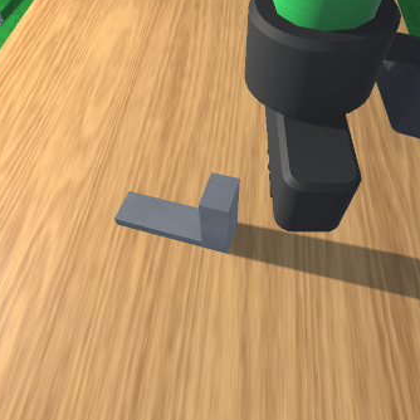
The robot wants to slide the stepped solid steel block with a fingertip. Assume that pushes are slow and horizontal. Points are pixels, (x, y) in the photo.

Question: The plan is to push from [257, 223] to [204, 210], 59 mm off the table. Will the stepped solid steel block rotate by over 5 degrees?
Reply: Yes
